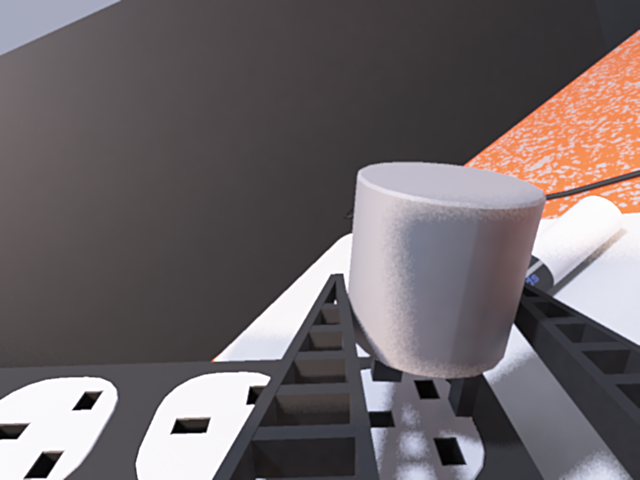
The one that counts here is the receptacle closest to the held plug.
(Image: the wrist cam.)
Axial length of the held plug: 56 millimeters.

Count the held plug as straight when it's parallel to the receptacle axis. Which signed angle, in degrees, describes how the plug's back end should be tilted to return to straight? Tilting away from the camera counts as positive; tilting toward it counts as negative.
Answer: -2°

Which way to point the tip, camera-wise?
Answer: Away from the camera.

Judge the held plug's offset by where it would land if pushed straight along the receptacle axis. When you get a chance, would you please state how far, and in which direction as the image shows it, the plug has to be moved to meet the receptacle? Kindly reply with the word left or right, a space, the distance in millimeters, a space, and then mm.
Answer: left 1.7 mm

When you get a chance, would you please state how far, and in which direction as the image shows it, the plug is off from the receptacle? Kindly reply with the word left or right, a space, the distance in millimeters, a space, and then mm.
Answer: right 1.7 mm

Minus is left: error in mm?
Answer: 1.7 mm

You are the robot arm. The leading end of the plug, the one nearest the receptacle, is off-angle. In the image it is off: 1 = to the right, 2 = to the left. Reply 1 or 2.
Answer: 2

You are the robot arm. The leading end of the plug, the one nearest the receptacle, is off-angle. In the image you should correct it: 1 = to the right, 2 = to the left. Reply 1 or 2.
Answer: 1

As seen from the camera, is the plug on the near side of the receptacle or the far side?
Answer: far

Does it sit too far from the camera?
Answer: Yes.

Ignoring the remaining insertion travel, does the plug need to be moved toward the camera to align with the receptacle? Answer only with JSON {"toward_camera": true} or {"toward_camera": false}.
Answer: {"toward_camera": true}
